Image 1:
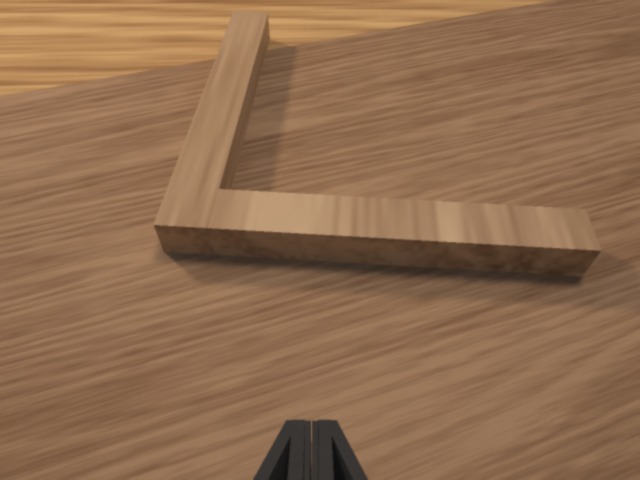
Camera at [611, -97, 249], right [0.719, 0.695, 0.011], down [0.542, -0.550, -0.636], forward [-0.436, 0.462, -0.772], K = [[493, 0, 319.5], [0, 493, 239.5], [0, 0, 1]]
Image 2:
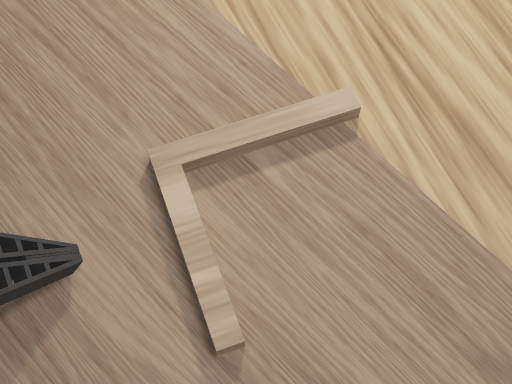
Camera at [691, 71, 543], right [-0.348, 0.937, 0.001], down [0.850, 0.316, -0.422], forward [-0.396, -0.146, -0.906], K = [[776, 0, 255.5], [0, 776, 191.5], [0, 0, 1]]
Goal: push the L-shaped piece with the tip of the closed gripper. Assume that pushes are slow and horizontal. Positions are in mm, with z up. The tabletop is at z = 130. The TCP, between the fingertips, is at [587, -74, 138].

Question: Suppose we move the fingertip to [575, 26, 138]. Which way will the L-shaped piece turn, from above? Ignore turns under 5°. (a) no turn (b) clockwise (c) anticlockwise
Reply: c

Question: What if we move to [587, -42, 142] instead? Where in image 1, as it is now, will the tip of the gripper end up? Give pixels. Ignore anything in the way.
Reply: [402, 347]

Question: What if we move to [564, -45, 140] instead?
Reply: [324, 298]

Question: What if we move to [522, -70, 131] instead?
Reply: [157, 283]
